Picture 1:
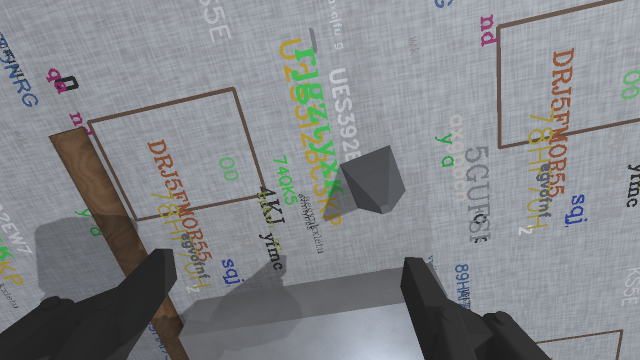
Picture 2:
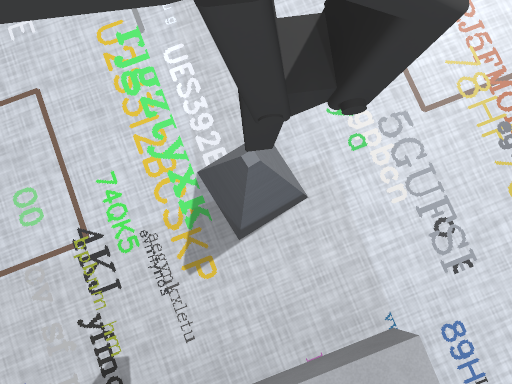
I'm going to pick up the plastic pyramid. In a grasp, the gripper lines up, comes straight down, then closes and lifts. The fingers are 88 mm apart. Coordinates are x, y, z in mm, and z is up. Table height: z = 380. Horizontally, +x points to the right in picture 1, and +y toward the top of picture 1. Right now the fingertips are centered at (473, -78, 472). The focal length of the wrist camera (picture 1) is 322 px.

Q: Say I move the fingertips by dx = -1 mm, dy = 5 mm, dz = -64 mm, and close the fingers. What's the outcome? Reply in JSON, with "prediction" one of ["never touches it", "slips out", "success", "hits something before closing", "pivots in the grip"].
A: {"prediction": "hits something before closing"}

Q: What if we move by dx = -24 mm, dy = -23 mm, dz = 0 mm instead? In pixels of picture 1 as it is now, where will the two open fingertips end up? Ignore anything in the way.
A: (127, 310) and (340, 317)

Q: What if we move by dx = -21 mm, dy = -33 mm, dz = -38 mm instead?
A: (177, 271) and (341, 277)

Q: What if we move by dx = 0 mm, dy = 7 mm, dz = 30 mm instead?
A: (127, 307) and (427, 317)
